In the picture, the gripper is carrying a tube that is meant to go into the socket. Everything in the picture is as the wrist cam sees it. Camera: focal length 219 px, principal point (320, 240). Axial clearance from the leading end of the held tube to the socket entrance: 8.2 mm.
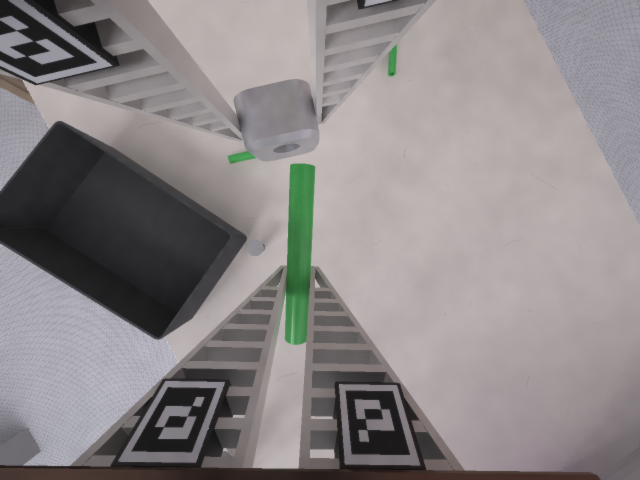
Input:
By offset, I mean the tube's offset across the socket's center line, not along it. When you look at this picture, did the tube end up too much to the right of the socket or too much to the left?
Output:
right
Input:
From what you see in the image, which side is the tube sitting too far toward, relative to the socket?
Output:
The right
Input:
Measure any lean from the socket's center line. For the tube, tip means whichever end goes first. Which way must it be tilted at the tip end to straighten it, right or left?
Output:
left
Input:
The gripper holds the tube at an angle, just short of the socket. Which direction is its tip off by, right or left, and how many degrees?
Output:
Right, 15 degrees
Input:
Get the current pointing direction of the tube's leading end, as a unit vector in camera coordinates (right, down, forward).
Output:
[0.05, -0.99, -0.11]
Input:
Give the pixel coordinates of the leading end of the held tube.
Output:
(302, 166)
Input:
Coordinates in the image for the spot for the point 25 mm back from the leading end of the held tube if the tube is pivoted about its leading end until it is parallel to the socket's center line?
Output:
(315, 222)
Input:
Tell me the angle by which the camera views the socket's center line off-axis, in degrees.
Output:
75
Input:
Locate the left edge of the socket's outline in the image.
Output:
(273, 151)
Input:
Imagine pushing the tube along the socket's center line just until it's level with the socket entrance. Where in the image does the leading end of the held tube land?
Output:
(298, 146)
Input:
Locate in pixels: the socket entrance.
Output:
(286, 148)
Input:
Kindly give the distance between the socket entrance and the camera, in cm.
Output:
10.1 cm
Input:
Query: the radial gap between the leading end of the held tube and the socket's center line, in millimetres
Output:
5.2
